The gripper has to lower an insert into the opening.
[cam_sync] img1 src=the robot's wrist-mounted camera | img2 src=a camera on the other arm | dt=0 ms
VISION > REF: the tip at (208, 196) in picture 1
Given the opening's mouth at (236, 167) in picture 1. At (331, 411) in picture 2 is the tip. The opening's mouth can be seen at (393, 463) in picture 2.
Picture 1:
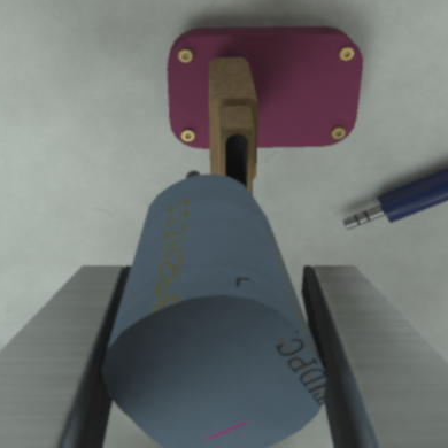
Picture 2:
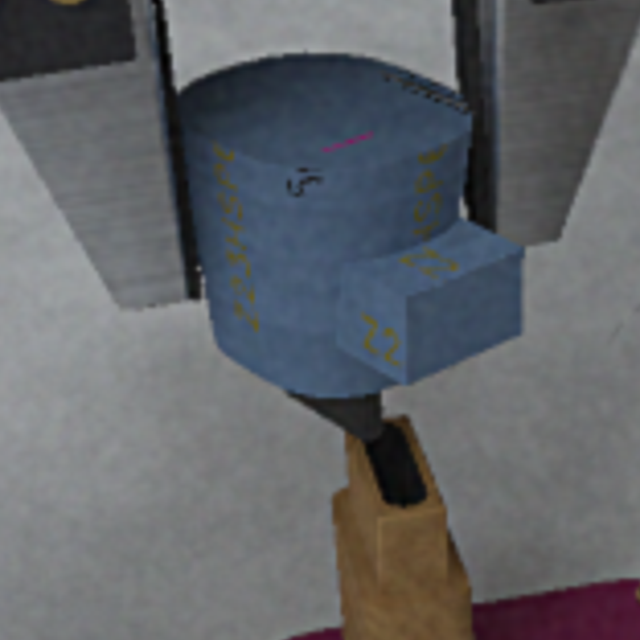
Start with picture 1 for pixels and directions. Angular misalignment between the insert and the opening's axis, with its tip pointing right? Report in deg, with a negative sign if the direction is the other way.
-2
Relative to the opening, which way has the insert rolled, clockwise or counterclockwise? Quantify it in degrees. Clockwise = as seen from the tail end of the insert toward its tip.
Counterclockwise, 29°
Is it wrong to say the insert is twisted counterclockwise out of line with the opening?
No
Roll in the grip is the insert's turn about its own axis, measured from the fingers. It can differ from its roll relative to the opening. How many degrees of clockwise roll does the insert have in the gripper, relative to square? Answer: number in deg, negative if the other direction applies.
-29
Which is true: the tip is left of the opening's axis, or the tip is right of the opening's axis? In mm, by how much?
Left, 6.0 mm
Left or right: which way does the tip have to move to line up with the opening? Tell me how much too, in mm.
Right, 6.0 mm
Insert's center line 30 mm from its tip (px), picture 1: (217, 359)
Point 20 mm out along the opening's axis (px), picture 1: (244, 242)
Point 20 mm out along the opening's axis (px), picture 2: (382, 291)
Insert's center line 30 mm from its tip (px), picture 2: (321, 134)
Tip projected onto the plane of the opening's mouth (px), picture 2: (337, 476)
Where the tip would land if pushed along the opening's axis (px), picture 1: (208, 171)
